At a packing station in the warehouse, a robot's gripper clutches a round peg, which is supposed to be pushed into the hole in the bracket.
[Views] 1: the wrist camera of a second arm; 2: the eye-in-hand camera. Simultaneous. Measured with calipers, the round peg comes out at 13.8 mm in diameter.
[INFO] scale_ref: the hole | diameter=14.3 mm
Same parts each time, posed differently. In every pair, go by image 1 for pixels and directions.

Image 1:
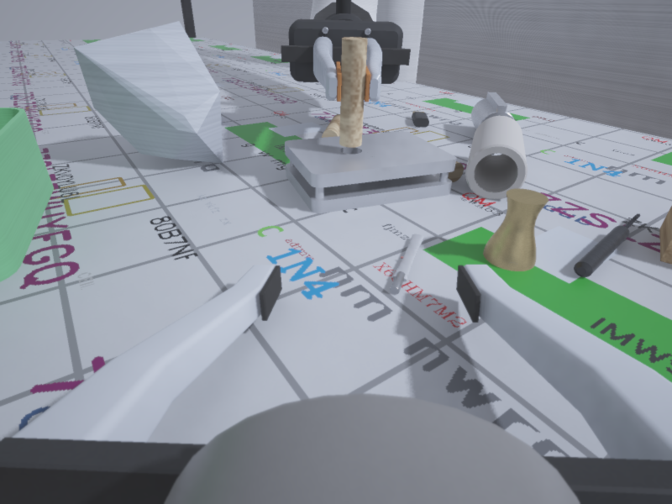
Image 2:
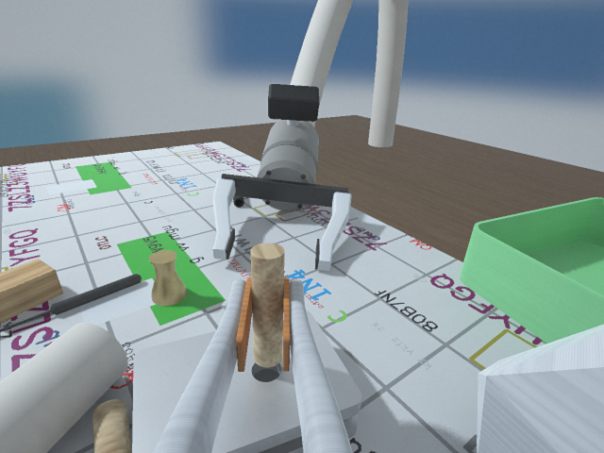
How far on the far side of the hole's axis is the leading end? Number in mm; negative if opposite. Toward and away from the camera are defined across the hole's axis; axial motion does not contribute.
-3.3

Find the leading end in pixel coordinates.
(350, 143)

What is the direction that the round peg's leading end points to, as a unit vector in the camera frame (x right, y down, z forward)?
[-0.02, 0.83, 0.55]

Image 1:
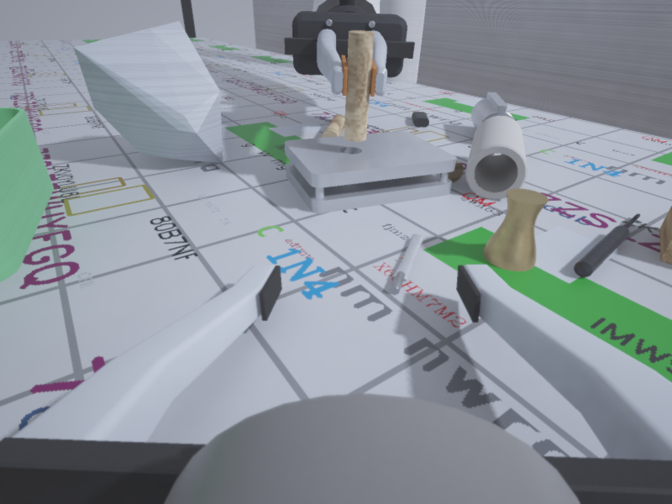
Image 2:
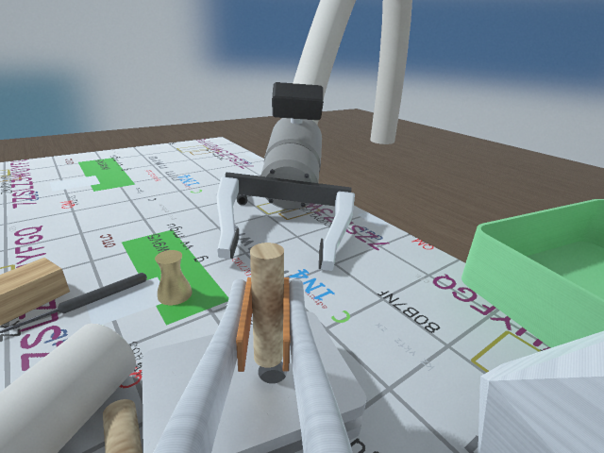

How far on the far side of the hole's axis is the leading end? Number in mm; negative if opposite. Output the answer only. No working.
-1.3

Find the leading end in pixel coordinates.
(355, 137)

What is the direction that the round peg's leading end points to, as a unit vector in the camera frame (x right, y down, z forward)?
[-0.03, 0.82, 0.57]

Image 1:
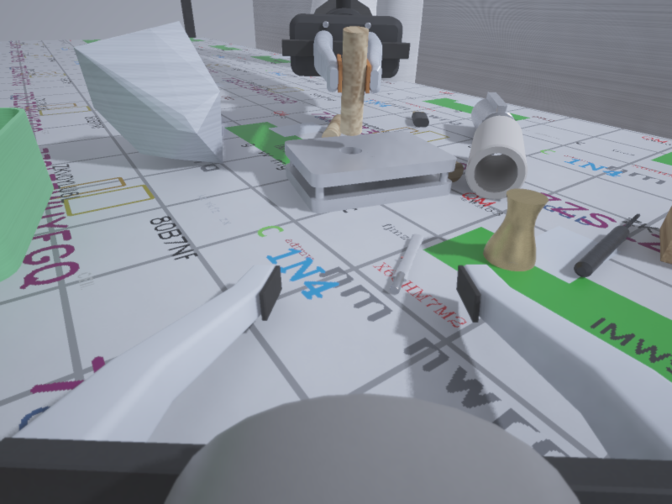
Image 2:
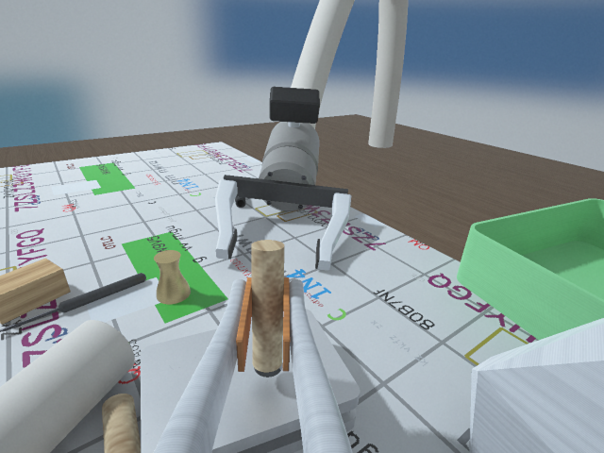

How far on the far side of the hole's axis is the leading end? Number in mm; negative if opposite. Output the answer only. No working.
7.2

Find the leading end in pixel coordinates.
(351, 131)

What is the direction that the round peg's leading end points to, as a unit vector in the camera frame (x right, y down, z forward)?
[-0.02, 0.74, 0.67]

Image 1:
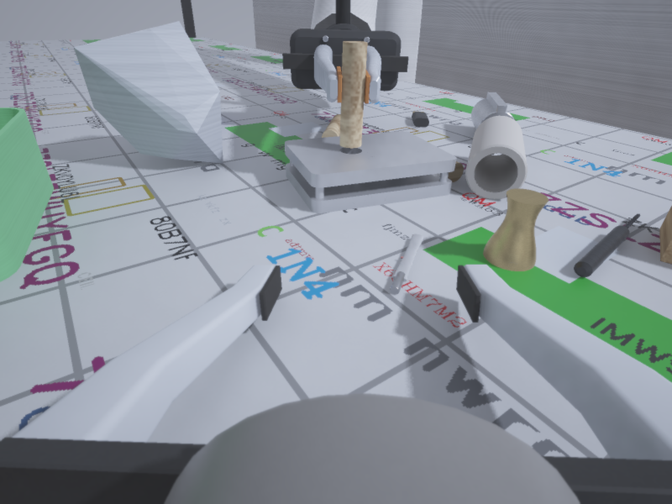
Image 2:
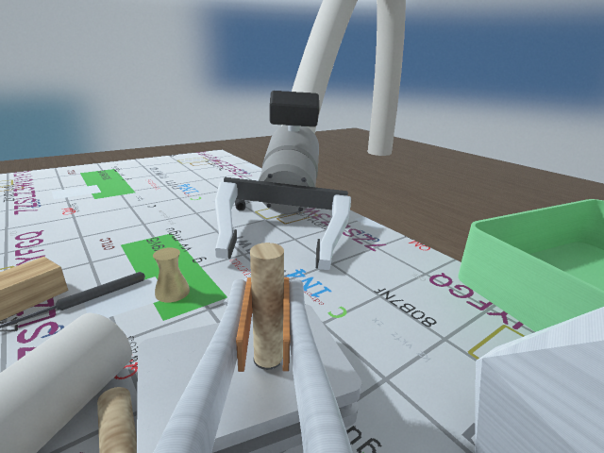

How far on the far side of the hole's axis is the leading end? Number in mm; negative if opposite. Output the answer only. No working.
1.8

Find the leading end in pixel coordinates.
(350, 144)

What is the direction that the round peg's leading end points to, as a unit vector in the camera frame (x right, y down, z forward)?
[-0.03, 0.85, 0.53]

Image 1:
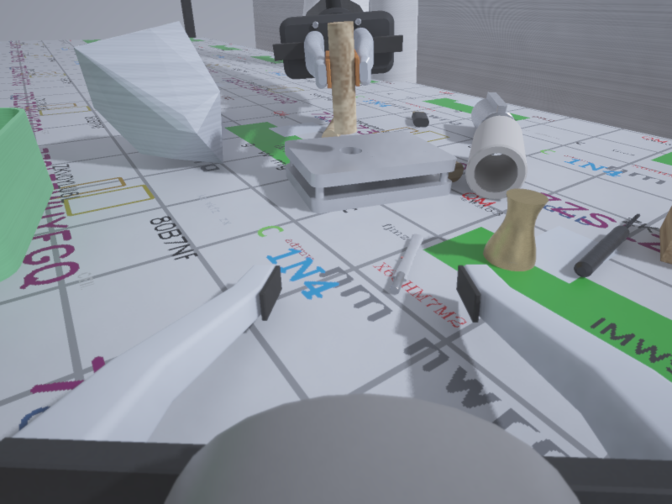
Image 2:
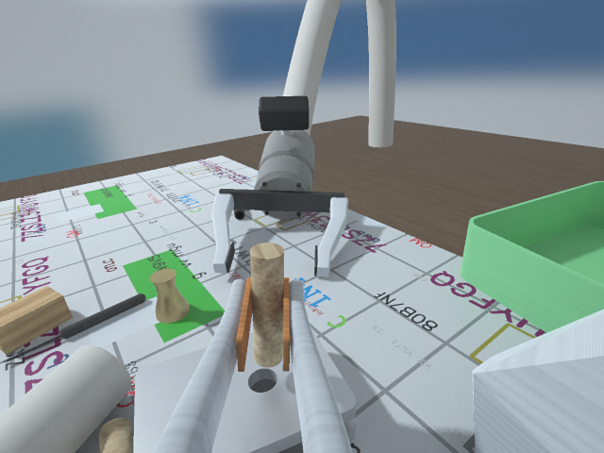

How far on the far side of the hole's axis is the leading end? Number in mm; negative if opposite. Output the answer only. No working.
-2.8

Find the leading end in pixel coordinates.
(345, 131)

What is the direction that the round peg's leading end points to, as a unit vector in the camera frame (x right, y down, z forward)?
[0.06, 0.84, 0.54]
